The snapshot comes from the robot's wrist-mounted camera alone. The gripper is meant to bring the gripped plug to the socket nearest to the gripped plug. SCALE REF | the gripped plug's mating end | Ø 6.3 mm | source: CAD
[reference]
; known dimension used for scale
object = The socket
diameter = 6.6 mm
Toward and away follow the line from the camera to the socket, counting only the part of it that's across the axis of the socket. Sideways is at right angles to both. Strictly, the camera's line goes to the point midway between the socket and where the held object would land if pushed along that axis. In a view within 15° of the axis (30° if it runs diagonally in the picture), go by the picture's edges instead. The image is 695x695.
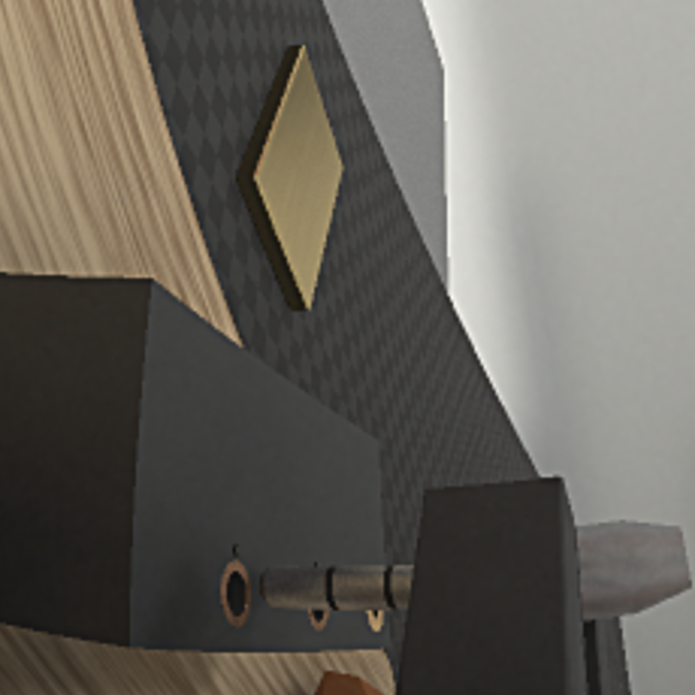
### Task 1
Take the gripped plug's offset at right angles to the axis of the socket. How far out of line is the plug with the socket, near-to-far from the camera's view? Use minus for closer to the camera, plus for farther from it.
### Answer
+6.4 mm
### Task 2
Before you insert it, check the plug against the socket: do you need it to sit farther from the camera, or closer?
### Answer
Closer
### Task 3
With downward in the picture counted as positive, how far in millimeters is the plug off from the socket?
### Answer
-1.3 mm
